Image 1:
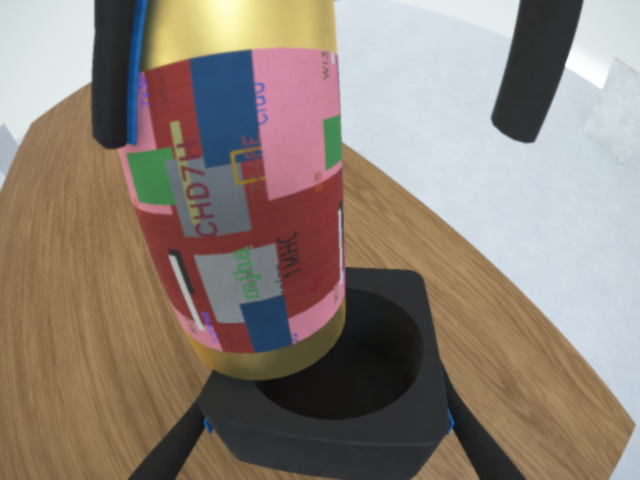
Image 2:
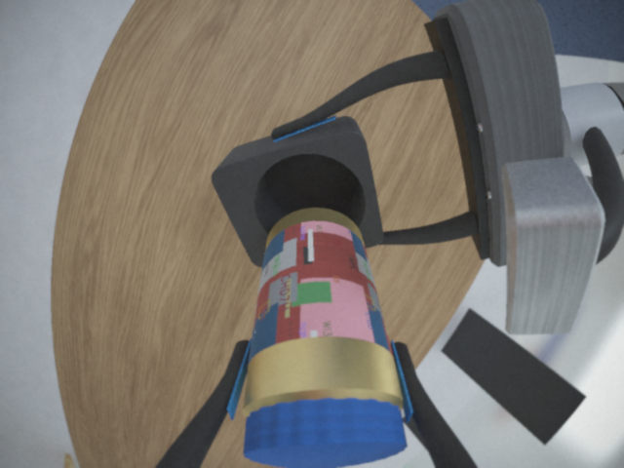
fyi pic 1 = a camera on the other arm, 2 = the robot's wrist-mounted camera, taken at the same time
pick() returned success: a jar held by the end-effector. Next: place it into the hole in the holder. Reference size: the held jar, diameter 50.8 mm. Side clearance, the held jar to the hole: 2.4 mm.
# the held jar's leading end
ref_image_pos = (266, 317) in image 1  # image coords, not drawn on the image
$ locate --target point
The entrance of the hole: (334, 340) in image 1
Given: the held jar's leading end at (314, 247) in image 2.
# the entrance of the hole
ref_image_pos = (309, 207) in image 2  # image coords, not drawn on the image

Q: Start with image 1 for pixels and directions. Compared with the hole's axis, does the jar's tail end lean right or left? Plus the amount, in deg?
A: Left, 2 degrees
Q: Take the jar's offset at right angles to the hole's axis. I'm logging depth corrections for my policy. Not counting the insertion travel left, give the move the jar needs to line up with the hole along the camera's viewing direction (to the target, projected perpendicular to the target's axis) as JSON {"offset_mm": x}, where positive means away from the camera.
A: {"offset_mm": -9.8}
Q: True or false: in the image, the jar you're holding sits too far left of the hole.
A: True
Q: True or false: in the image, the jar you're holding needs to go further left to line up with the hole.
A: False
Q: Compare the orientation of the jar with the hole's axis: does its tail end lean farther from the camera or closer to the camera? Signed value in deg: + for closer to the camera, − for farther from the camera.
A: 3
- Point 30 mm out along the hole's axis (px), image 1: (332, 256)
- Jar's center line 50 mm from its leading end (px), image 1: (234, 163)
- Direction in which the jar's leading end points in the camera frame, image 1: [0.06, 0.87, 0.49]
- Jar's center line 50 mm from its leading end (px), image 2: (318, 325)
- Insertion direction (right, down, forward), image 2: [0.04, -0.57, 0.82]
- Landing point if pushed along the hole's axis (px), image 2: (315, 243)
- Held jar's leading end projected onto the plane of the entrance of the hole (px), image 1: (267, 325)
